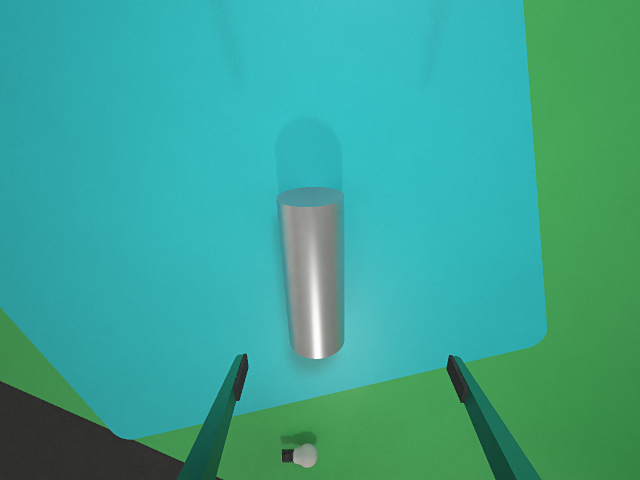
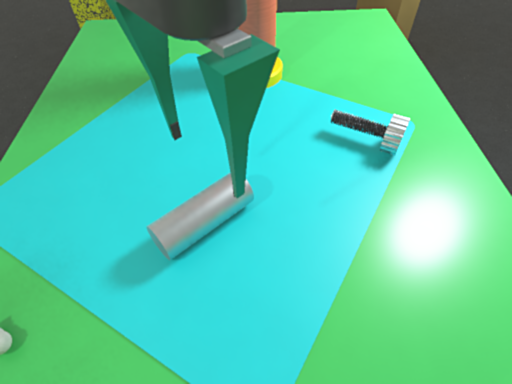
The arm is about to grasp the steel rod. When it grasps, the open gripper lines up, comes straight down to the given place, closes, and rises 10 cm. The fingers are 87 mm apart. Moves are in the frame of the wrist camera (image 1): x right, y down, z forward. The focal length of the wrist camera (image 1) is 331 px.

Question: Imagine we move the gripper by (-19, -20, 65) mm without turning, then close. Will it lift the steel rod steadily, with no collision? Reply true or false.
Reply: false
